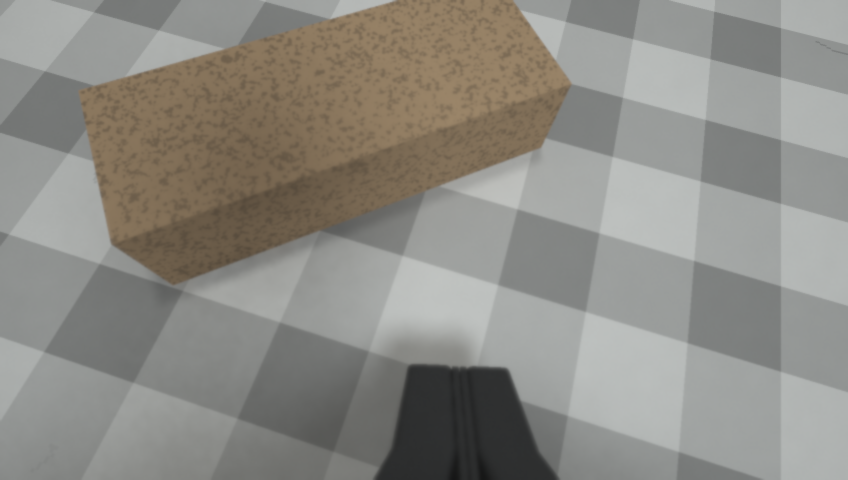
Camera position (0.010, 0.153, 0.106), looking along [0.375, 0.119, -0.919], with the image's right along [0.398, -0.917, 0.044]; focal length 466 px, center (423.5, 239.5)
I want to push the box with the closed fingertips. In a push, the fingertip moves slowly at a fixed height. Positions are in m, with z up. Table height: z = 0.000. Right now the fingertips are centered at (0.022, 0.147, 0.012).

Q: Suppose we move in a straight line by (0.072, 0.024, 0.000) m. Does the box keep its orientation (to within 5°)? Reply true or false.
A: false
